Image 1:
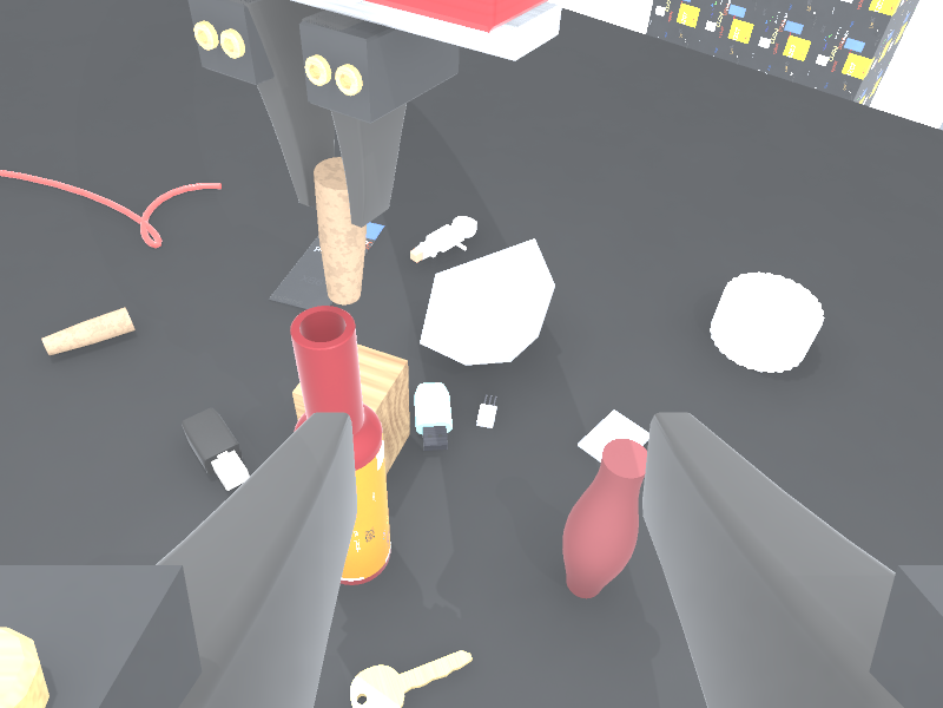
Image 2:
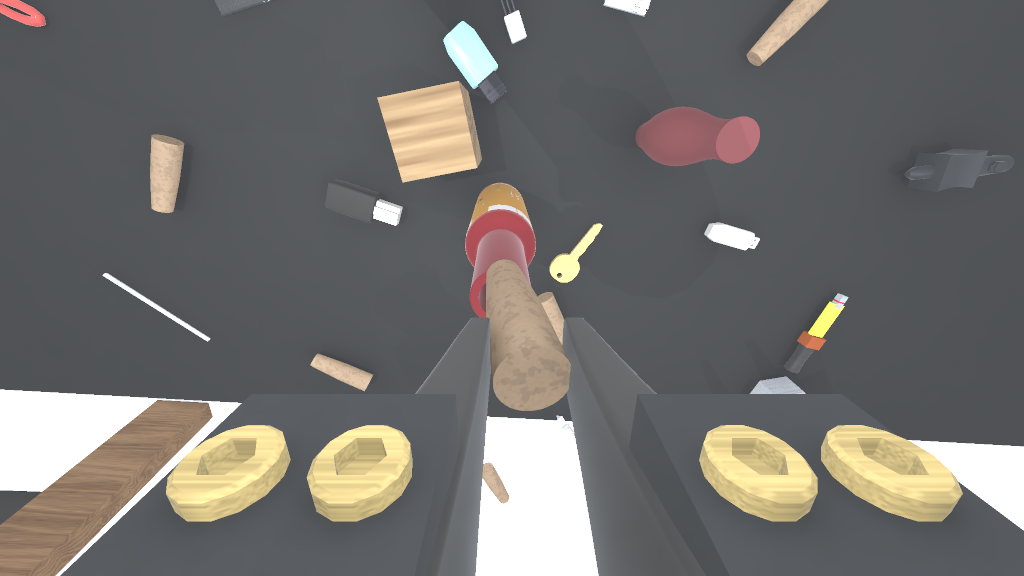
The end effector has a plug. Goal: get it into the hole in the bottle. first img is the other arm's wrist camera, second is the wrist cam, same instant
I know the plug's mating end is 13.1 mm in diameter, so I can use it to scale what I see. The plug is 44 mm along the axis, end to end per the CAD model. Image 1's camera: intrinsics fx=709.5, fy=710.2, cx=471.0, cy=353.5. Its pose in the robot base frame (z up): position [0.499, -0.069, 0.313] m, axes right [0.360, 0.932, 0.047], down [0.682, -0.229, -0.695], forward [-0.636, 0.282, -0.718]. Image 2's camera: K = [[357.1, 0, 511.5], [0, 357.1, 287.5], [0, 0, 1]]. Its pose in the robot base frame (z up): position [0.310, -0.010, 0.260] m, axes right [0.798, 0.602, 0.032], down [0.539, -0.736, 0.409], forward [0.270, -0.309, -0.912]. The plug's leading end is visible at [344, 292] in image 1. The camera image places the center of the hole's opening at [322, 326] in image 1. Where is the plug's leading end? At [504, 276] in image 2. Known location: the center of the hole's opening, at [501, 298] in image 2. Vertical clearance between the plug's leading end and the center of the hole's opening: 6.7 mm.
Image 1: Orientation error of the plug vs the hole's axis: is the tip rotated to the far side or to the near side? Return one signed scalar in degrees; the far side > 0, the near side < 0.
+5
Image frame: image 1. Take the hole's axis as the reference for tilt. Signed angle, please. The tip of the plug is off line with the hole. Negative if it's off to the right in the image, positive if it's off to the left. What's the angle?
3°
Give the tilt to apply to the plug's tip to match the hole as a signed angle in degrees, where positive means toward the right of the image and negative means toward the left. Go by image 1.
+3°
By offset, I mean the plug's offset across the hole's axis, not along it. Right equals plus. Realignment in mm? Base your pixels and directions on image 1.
-7.7 mm
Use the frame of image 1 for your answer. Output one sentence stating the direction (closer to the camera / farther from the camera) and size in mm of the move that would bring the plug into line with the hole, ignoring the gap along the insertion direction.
Move it 6.6 mm closer to the camera.
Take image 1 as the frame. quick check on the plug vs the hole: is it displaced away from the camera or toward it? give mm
away from the camera, 6.6 mm
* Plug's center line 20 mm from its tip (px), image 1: [342, 243]
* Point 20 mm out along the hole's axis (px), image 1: [315, 275]
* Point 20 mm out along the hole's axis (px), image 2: [501, 331]
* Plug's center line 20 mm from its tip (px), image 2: [513, 310]
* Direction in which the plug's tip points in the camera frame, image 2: [-0.13, -0.43, 0.89]
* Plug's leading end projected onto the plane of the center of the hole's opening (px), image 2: [503, 267]
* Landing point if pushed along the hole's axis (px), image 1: [346, 309]
